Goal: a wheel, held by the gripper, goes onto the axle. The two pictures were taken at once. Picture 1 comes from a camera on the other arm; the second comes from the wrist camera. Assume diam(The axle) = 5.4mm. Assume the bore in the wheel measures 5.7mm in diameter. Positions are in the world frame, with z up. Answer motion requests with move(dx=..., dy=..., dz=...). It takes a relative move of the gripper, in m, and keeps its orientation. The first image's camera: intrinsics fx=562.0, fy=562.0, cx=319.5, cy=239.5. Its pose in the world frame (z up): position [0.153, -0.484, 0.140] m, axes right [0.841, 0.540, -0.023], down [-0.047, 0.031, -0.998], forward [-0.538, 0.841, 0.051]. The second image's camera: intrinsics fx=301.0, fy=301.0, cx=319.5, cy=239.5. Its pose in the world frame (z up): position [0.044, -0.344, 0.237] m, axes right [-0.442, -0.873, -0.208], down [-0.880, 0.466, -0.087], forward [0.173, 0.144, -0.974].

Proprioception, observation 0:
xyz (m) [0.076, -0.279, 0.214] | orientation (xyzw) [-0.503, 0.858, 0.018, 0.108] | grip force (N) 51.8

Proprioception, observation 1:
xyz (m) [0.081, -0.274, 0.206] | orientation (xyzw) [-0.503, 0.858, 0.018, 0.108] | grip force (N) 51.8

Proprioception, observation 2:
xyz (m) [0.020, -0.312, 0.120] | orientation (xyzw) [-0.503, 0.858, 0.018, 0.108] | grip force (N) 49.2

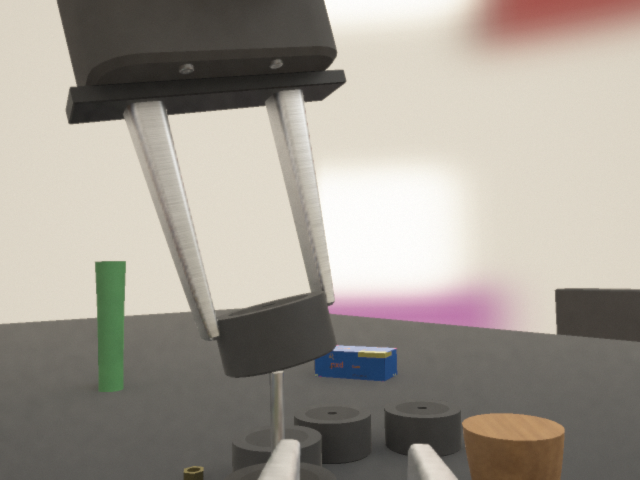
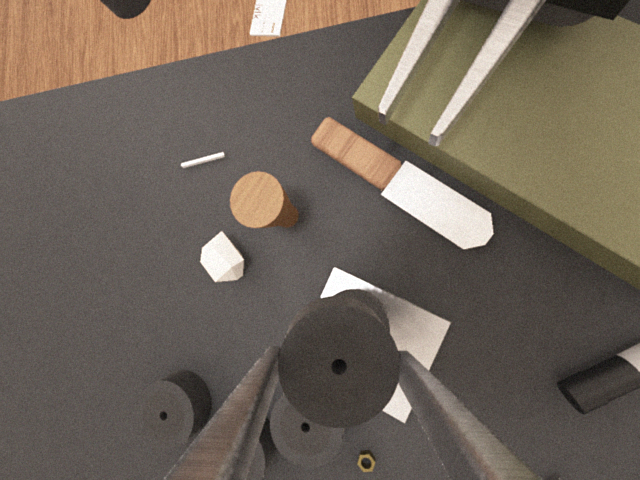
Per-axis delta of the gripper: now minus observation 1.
[-0.061, -0.038, -0.086]
